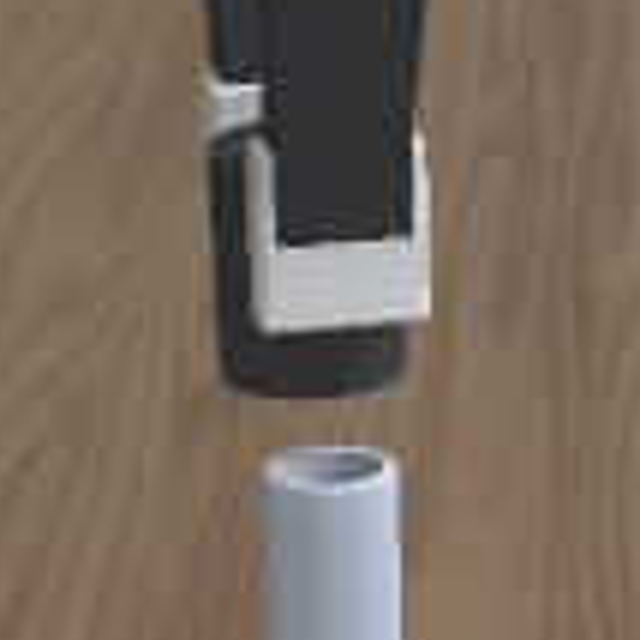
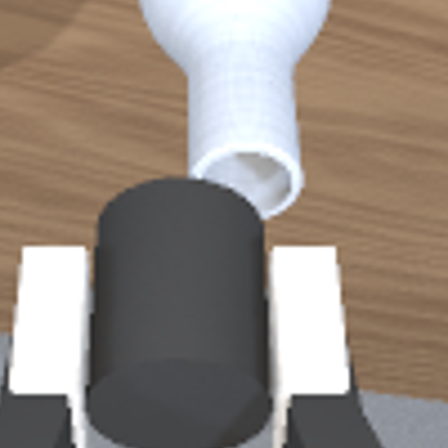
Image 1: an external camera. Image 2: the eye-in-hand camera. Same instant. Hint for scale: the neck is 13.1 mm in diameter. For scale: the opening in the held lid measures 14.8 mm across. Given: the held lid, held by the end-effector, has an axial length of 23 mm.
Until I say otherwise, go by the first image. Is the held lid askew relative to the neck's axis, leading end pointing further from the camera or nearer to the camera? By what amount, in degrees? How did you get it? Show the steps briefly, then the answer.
If it were straight, the held lid would be seen about 72° from end-on
It's seen about 72° from end-on
Its tail end leans 72 - 72 = 0°
Final answer: 0°
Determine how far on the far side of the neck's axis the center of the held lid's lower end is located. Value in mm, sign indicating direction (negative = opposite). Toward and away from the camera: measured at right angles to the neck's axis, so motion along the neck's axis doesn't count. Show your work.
The first image: leading end at (314,370), neck at (329,466)
The second image: leading end at (180,231), neck at (245,185)
Let g be the gap along the axis, d the offset away from the first image's camera, and s the offset to the right in the first image
s ≈ -1.2 mm
In the first image it looks 9.4 mm out along the axis: 0.94 g + 0.33 d = 9.4
In the second image it looks -7.6 mm across the axis (right is positive): -0.97 d + 0.26 s = -7.6
Solving: g = 7.4 mm, d = 7.5 mm
Final answer: 7.5
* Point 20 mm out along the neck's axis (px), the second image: (252,322)
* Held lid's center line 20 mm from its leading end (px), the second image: (178,382)
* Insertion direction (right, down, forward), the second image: [0.00, -0.67, 0.74]
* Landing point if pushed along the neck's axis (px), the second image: (180,184)
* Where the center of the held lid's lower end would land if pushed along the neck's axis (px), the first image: (316,441)
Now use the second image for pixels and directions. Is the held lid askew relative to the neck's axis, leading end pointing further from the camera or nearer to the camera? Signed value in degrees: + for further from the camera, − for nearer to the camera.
-2
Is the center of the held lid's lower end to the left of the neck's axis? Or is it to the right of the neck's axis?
Left
